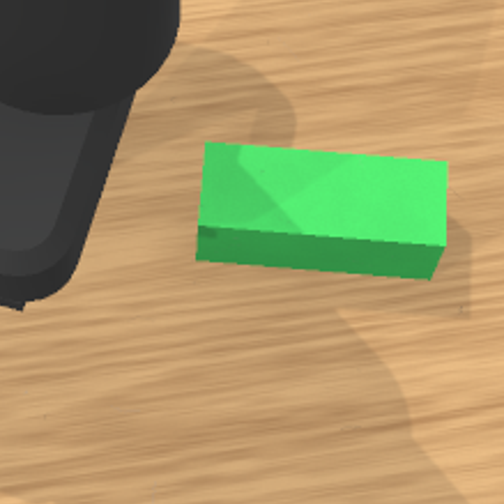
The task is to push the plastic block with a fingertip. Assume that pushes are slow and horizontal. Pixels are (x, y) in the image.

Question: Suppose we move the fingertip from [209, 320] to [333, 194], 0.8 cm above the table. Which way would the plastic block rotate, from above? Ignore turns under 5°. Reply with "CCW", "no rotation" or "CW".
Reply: CW
